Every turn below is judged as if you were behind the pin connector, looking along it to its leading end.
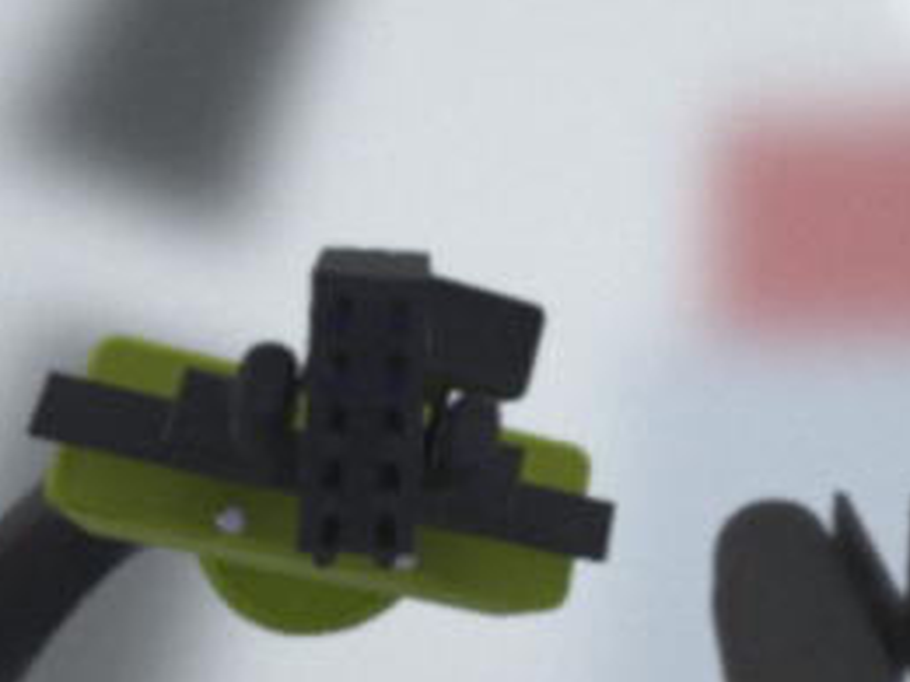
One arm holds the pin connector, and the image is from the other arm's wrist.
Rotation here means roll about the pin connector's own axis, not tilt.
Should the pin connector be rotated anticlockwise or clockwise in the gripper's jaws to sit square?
Anticlockwise

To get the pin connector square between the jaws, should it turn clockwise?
No
